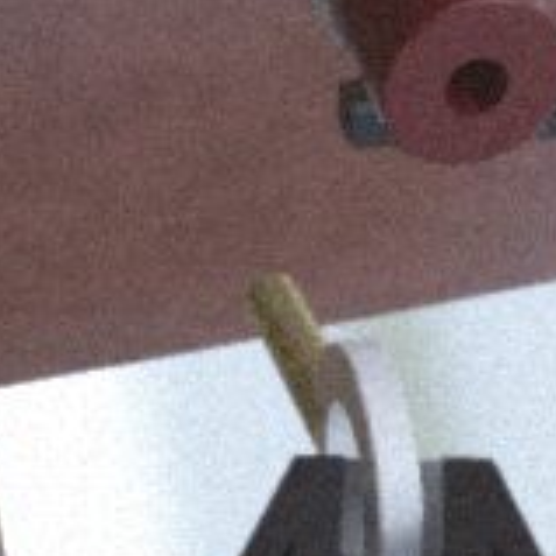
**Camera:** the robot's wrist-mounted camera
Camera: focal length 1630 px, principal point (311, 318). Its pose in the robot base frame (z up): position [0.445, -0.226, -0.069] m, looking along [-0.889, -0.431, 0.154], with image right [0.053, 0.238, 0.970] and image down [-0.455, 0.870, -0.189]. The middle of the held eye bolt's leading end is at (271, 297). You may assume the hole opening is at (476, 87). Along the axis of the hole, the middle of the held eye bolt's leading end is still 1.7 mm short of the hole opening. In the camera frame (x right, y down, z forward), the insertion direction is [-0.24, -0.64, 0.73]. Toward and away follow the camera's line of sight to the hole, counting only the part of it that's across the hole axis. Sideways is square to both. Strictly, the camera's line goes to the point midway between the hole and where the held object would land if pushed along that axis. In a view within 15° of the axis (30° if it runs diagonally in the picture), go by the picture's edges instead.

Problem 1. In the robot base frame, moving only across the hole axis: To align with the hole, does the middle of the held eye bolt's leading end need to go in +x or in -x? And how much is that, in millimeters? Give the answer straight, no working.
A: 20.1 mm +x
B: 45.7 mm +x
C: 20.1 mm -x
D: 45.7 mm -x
A
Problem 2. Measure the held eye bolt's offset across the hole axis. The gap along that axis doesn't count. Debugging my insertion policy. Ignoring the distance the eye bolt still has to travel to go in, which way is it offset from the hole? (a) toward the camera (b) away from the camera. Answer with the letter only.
b
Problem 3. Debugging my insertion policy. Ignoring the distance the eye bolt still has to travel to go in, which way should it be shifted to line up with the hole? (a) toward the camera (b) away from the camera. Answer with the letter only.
a
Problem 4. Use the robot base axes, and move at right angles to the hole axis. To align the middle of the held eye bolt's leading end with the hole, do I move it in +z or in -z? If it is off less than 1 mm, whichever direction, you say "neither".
+z
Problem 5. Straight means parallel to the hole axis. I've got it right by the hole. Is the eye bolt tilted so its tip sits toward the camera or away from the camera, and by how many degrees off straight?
Tip away from the camera, 15°
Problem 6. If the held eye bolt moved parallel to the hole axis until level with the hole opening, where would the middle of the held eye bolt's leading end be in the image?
(267, 288)
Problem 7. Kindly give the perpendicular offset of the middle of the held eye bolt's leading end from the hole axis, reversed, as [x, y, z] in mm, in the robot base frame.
[20.1, -8.1, 23.6]
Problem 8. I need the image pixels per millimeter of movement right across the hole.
9.7
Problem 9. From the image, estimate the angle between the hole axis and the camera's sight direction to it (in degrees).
38 degrees
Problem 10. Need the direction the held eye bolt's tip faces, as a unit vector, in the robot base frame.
[-0.62, -0.78, -0.01]
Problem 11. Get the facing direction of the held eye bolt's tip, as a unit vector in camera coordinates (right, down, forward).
[-0.23, -0.40, 0.89]
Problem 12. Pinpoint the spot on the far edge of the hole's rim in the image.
(486, 112)
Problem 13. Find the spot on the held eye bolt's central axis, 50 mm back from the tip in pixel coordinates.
(395, 531)
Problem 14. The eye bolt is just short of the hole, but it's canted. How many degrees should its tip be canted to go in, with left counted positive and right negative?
-6°
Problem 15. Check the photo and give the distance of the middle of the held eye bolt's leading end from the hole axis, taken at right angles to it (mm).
32.1 mm
